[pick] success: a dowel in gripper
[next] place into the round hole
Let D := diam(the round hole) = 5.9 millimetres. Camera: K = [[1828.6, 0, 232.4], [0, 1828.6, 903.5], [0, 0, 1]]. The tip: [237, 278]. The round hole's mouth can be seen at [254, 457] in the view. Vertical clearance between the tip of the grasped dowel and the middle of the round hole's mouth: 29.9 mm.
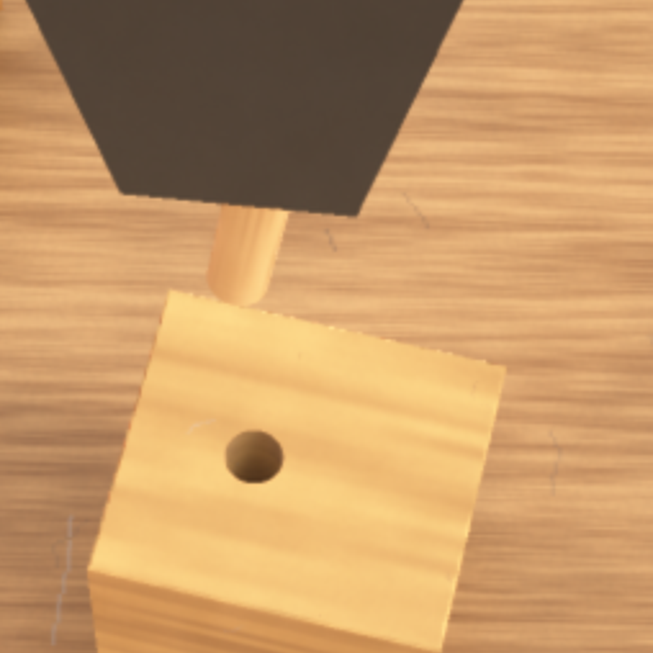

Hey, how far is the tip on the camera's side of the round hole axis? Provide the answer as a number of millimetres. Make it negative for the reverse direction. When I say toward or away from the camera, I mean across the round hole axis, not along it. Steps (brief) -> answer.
Tip at [237, 278], round hole at [254, 457]
Gap along the axis ≈ 29.9 mm
Pushed straight in, it lands at [230, 457]
Its miss has a component of 1.8 px towards the camera
Scale that way ≈ 9.16 px/mm
Offset = 1.8 / 9.16 = 0.2 mm
Answer: 0.2

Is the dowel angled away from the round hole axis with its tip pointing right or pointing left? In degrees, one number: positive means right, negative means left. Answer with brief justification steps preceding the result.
Tip at [237, 278]
10 mm back along its center line: [256, 204]
If it were straight, that would be at [240, 201]
The difference has a component of 15.6 px right
At about 12.92 px/mm, that's 15.6 / 12.92 = 1.2 mm
Its upper end leans asin(1.2 / 10) = 7° that way, so its tip points left
Answer: -7

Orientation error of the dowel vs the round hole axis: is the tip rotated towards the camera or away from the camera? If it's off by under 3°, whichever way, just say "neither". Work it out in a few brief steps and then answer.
If it were straight, the dowel would be seen about 34° from end-on
It's seen about 34° from end-on
Its upper end leans 34 - 34 = 0°
Answer: neither

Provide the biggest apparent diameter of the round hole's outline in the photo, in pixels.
59 px

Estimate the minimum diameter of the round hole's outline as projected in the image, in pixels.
53 px

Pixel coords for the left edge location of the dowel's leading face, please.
[206, 274]

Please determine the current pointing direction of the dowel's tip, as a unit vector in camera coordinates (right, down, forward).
[-0.14, 0.25, 0.96]
